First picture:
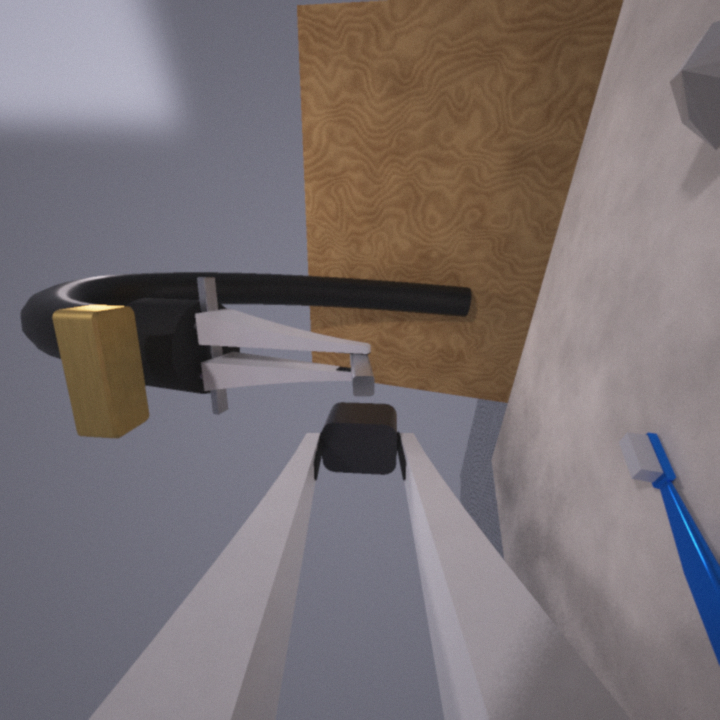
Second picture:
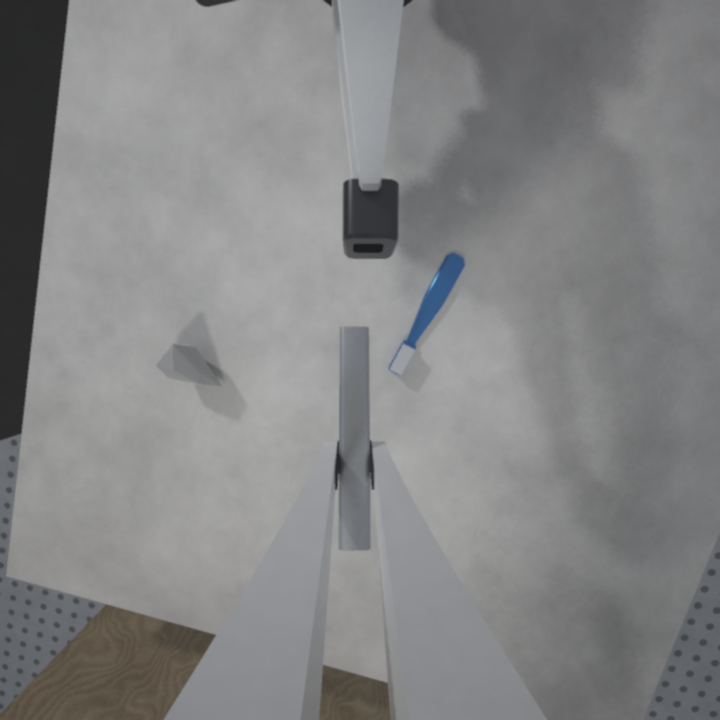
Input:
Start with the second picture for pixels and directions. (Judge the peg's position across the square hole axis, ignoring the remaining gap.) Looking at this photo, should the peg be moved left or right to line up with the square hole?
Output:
It should be moved right.
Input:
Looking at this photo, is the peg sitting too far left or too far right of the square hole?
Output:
It's sitting too far left.
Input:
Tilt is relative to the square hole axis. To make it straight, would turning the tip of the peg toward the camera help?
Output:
Yes
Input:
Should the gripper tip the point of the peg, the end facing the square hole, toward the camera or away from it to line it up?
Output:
Toward the camera
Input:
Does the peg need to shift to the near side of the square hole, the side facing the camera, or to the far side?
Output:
far
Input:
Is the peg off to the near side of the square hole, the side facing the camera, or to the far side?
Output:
near
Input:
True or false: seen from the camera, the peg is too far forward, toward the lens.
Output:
True
